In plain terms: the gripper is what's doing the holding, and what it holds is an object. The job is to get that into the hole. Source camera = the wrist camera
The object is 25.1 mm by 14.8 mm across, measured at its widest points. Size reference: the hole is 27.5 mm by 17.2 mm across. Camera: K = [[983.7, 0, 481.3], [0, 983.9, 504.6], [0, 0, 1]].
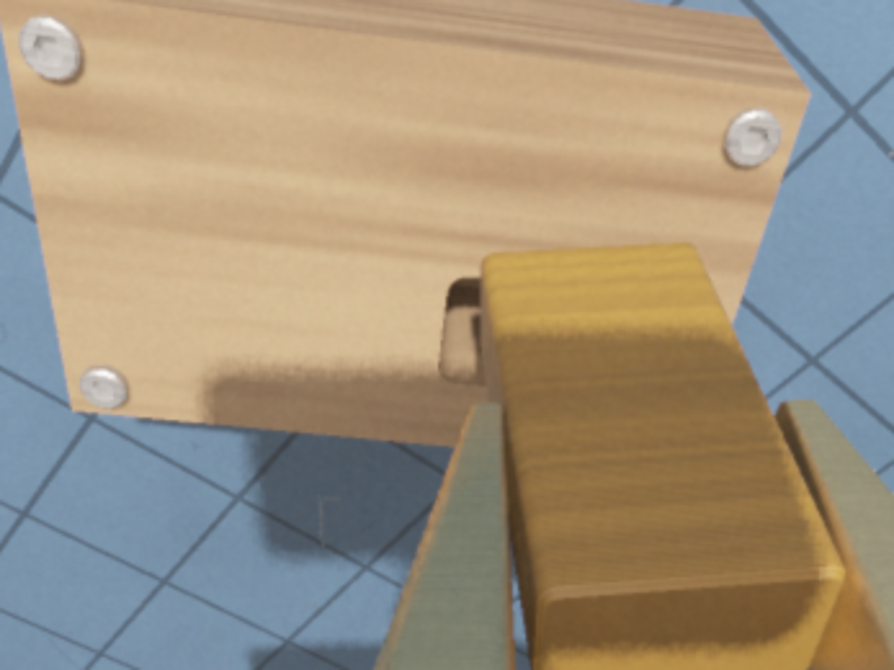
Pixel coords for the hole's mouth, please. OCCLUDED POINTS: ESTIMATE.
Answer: x=541, y=340

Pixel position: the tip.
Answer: x=585, y=299

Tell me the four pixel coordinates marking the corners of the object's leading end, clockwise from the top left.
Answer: x=486, y=254, x=691, y=244, x=675, y=339, x=486, y=350

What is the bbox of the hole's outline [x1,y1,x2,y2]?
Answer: [436, 274, 653, 400]

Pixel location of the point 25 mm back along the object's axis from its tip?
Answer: x=625, y=438

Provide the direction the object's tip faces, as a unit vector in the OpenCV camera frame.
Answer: [-0.09, -0.71, 0.70]

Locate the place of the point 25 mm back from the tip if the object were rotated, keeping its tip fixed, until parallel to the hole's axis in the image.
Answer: x=606, y=426

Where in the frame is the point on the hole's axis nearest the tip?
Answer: x=546, y=395

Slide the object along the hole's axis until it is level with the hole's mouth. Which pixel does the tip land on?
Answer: x=576, y=247

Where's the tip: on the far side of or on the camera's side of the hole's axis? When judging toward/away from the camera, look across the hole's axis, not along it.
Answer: Camera's side

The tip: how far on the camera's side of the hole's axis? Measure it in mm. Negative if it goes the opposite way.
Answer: +13.2

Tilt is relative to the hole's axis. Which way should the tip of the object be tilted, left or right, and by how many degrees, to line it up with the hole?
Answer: Right, 4 degrees

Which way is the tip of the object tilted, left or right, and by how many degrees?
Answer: Left, 4 degrees

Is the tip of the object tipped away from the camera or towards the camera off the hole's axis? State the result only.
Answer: Towards

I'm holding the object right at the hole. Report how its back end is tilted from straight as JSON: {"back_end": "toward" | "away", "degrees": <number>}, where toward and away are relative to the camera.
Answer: {"back_end": "away", "degrees": 4}

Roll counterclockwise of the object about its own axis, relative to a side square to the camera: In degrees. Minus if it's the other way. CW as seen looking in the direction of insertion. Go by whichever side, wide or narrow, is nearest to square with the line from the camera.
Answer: -18

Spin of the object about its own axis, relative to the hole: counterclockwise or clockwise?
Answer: Counterclockwise

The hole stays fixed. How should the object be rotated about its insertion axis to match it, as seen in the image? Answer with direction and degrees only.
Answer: clockwise 8 degrees
